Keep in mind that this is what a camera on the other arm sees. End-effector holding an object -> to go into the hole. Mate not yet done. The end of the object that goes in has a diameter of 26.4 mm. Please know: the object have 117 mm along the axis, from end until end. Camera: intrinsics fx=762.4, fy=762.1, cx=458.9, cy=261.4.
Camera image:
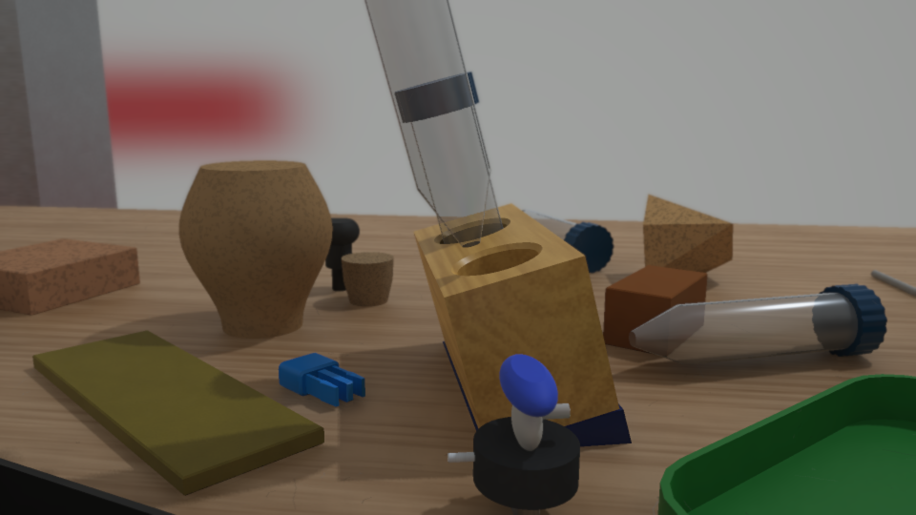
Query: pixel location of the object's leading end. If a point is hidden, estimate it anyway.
(471, 244)
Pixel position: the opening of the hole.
(496, 258)
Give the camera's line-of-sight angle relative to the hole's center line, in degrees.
75°
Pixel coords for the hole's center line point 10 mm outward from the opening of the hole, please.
(489, 232)
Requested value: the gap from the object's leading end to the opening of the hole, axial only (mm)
9.1 mm
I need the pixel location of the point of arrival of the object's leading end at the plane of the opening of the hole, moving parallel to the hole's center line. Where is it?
(477, 268)
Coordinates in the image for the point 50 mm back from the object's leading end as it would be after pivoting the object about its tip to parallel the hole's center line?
(434, 104)
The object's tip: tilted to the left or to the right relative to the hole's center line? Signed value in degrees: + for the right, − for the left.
0
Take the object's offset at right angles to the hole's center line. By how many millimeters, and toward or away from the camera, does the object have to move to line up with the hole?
6.6 mm away from the camera.
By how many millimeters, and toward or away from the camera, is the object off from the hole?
6.6 mm toward the camera.
